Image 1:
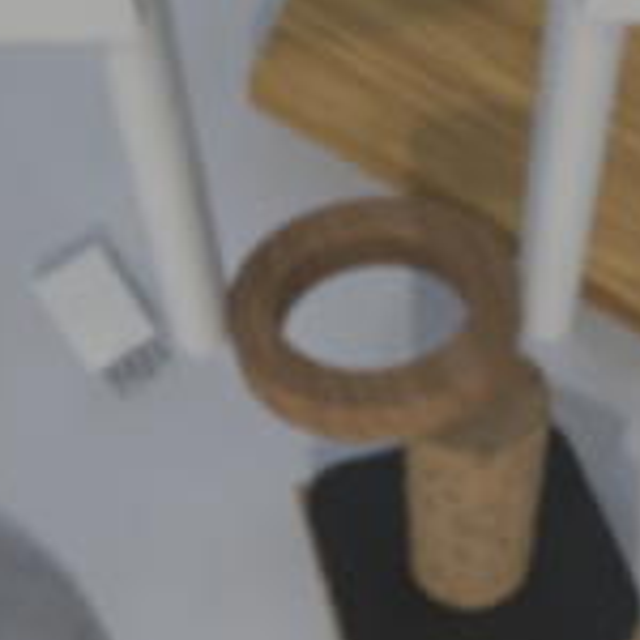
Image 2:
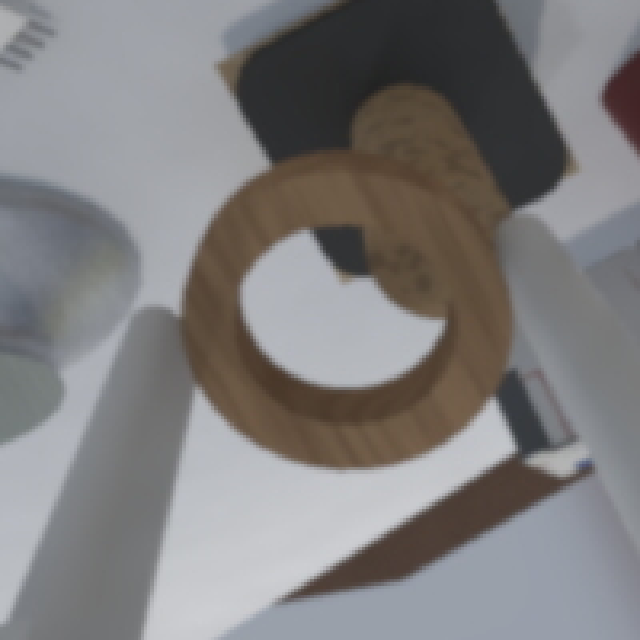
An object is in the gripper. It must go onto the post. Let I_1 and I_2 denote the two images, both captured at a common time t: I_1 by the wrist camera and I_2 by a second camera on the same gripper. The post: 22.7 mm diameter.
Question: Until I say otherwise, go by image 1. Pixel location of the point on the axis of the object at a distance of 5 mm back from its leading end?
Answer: [373, 306]
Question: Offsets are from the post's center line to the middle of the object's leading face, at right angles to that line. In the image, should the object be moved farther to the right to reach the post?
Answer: Yes
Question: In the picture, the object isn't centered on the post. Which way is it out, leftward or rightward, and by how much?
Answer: Leftward, 14.8 mm
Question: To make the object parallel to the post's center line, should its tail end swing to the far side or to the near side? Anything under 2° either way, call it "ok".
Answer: ok
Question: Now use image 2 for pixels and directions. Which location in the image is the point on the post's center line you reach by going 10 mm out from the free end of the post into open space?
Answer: [457, 289]
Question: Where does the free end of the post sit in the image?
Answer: [444, 251]
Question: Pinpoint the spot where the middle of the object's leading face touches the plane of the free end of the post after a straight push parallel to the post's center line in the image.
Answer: [341, 253]
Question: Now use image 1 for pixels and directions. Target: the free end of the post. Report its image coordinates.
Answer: [477, 395]
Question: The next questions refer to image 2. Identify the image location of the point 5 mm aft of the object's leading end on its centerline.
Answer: [344, 318]
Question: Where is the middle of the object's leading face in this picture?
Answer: [344, 295]
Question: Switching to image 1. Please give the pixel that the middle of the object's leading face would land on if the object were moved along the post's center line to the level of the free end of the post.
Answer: [380, 384]
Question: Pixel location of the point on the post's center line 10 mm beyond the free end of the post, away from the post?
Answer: [479, 348]
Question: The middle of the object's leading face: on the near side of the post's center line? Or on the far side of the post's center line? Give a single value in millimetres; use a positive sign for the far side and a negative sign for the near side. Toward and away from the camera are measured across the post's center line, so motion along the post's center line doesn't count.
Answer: +2.7
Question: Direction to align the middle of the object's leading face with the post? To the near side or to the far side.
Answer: Near side
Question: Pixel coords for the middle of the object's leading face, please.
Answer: [376, 332]
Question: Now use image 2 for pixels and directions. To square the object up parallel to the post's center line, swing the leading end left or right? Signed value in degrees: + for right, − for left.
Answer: -2
